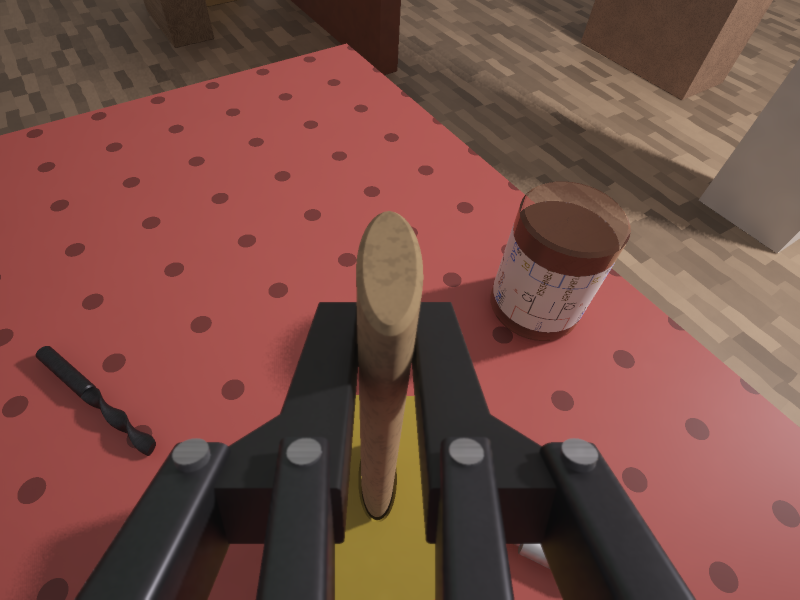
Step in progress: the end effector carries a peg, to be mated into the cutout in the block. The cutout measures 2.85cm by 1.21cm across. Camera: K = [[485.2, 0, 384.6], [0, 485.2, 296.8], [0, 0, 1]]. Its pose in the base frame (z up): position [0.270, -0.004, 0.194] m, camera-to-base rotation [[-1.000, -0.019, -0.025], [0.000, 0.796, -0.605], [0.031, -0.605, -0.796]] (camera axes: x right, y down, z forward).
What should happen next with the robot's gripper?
It's lined up and straight, so push it straight in.

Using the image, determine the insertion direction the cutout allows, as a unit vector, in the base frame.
[0.00, 0.00, -1.00]

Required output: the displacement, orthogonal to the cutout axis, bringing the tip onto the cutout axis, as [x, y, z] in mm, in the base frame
[-0.1, -0.1, 0.0]

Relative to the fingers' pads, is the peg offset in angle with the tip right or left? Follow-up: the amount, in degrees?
2° left
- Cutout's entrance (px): (377, 477)
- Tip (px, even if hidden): (377, 476)
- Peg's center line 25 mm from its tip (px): (378, 451)
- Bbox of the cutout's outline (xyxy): [360, 439, 394, 518]
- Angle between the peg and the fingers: 67°
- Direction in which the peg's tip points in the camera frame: [-0.03, 0.60, 0.80]
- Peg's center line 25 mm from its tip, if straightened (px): (378, 451)
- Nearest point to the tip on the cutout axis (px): (377, 476)
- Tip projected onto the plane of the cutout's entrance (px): (377, 477)
